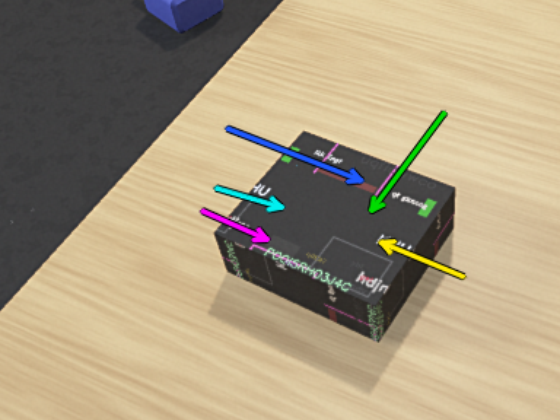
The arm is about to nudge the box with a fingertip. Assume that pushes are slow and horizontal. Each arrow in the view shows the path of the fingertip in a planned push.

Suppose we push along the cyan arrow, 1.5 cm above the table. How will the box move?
It slides along with almost no turn.
